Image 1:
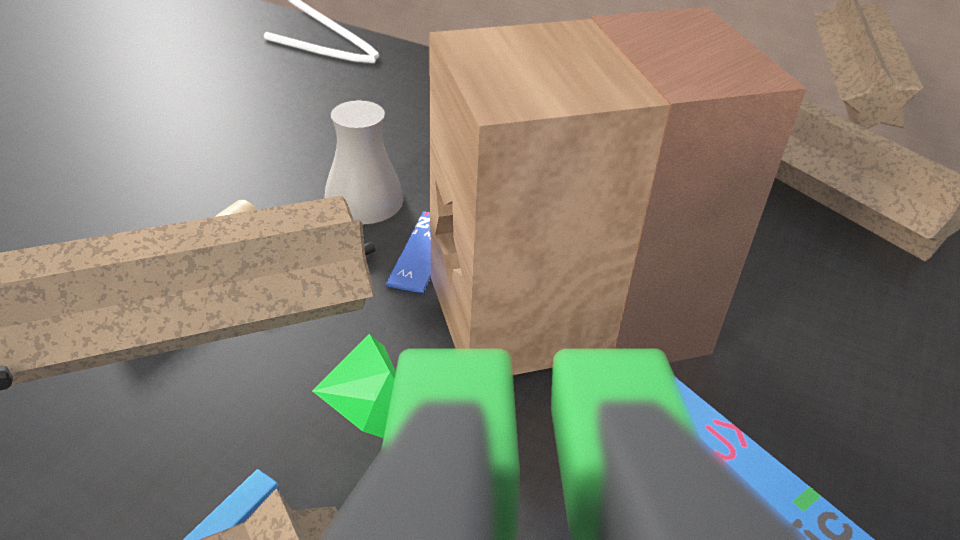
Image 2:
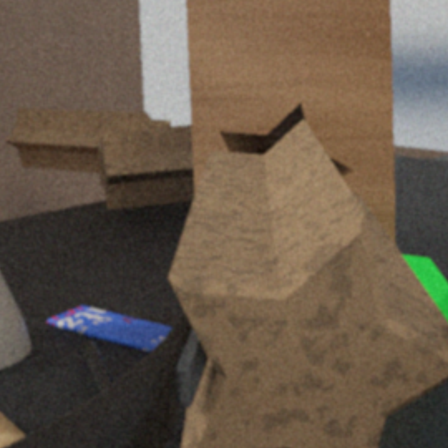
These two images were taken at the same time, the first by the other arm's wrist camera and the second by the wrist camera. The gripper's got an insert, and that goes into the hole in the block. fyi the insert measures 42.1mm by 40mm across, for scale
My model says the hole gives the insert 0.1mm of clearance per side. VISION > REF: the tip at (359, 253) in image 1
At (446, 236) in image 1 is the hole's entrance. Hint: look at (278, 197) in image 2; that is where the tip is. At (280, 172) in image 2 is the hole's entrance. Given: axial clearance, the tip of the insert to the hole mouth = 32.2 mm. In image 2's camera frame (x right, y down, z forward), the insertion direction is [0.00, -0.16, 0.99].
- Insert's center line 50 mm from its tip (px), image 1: (212, 282)
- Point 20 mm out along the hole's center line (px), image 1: (392, 244)
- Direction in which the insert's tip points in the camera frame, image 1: [0.93, -0.20, 0.32]
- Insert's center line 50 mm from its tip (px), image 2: (286, 241)
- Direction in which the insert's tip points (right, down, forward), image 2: [-0.10, -0.13, 0.99]
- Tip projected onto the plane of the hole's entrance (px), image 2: (285, 174)
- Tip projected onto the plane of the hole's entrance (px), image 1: (447, 240)
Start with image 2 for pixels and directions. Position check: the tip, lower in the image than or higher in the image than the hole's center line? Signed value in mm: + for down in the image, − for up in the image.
1
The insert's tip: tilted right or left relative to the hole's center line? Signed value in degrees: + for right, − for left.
-6
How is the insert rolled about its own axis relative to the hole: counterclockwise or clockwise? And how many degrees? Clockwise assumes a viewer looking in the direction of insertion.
Clockwise, 2 degrees
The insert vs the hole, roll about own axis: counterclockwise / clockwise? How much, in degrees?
Clockwise, 2 degrees
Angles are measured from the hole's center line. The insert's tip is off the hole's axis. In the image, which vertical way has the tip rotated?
Down
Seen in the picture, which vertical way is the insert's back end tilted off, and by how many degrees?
Up, 2°
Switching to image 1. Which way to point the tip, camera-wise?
Toward the camera.
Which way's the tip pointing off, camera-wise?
Away from the camera.
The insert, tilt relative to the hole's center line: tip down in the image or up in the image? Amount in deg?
Up, 3 degrees
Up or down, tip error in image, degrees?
Up 3°
